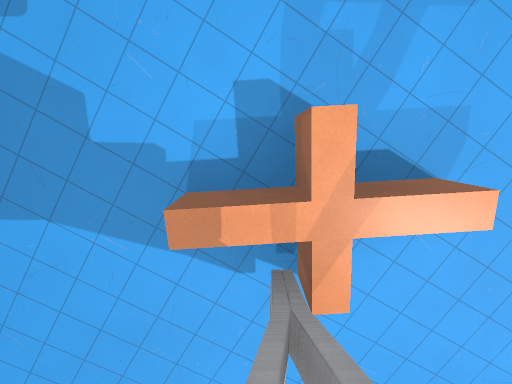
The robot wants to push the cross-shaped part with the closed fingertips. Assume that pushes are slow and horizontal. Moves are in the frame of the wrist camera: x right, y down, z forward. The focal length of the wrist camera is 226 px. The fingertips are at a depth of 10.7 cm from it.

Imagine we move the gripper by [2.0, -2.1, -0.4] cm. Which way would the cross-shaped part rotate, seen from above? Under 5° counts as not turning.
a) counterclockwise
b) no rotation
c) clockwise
a
